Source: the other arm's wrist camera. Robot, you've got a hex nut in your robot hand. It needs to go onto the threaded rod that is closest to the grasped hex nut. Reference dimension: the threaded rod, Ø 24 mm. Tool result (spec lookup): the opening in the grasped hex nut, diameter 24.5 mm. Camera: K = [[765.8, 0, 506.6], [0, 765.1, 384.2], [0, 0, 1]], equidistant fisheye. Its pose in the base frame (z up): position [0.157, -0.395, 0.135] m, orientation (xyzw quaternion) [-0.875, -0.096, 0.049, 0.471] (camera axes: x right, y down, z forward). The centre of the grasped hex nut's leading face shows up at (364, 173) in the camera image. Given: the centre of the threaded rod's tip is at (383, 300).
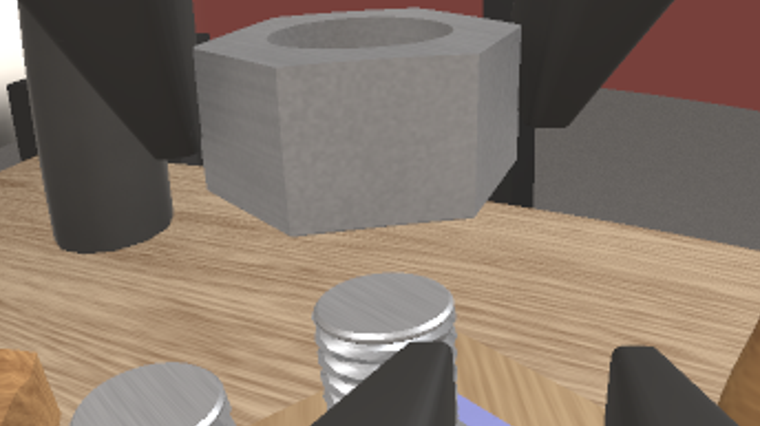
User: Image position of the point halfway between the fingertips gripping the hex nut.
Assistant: (361, 111)
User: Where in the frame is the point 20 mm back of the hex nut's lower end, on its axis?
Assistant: (359, 33)
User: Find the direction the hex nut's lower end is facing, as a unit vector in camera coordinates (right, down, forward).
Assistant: [-0.04, 0.81, 0.59]
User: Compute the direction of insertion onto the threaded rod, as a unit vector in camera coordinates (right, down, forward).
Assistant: [-0.01, 0.83, 0.55]
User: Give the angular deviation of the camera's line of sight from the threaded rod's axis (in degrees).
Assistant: 63°
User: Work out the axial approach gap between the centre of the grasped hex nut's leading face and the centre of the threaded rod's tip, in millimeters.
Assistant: 24.1 mm
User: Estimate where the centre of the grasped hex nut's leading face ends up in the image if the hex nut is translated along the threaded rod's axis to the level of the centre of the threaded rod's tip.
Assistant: (376, 323)
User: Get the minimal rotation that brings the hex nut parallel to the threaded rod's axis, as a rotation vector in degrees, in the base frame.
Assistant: [-2, -2, 0]
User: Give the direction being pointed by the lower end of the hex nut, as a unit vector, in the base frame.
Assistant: [-0.04, 0.04, -1.00]
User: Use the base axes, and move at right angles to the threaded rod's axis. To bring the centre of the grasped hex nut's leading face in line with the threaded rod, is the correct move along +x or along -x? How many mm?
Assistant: -x, 1.7 mm
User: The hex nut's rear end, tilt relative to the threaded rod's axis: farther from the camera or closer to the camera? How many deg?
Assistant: closer, 3°
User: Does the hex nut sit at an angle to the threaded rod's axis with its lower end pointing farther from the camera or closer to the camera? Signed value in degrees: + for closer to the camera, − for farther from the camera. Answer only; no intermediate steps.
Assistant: -3
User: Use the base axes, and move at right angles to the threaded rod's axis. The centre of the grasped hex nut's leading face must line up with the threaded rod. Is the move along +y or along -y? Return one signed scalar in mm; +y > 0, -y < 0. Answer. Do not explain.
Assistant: 7.4
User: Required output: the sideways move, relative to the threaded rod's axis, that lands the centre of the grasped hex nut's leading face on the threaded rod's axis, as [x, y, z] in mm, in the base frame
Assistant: [-1.7, 7.4, 0.0]
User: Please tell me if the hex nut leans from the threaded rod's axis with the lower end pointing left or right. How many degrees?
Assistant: left, 1°
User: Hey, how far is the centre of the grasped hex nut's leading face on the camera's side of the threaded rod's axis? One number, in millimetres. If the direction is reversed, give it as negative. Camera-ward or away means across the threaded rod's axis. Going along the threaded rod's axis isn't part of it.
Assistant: 7.5
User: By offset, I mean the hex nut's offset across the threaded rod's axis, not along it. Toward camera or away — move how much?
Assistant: 7.5 mm away from the camera.
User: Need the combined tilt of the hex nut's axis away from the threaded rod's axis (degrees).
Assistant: 3°
